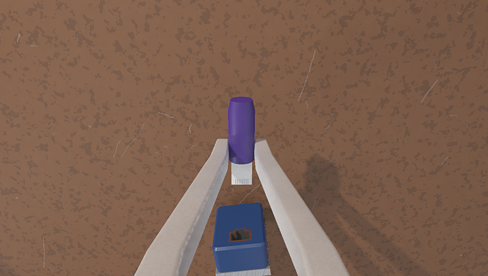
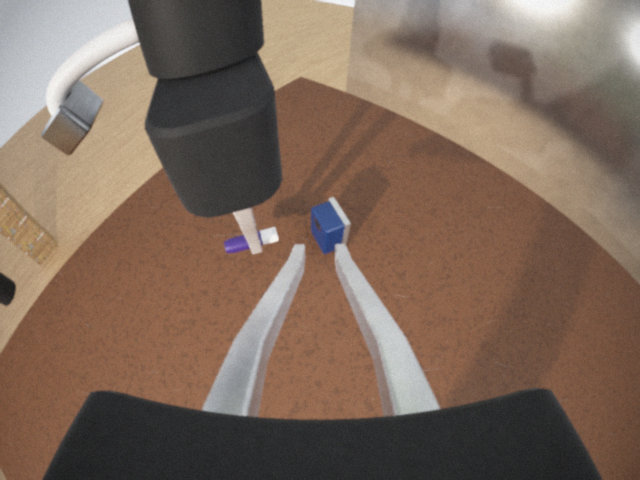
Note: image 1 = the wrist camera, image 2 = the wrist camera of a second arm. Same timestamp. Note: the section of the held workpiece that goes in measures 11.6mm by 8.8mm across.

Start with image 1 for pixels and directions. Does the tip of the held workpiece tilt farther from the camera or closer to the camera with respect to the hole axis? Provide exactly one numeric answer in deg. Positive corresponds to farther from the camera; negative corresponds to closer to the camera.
+1

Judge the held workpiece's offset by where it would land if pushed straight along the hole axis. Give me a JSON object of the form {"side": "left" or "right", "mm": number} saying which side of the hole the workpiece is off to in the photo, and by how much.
{"side": "right", "mm": 6}

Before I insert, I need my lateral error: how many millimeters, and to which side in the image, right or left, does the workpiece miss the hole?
6 mm, right

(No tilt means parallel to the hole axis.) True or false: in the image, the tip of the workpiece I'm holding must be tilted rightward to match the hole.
True

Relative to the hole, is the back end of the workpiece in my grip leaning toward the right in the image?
Yes

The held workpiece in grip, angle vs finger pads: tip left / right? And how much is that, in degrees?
0 degrees
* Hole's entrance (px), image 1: (240, 236)
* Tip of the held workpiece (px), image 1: (241, 181)
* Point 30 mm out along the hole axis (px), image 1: (233, 197)
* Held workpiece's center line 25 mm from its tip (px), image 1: (241, 143)
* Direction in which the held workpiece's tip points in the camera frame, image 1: [0.00, 0.91, 0.41]
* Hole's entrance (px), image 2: (317, 224)
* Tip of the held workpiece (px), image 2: (276, 233)
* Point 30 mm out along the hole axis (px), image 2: (288, 235)
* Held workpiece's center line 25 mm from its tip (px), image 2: (251, 240)
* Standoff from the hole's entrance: 40 mm
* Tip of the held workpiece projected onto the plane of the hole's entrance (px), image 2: (314, 219)
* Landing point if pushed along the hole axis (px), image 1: (249, 234)

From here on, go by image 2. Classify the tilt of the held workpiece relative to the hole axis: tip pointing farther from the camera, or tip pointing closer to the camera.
Closer

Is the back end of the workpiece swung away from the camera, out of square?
Yes
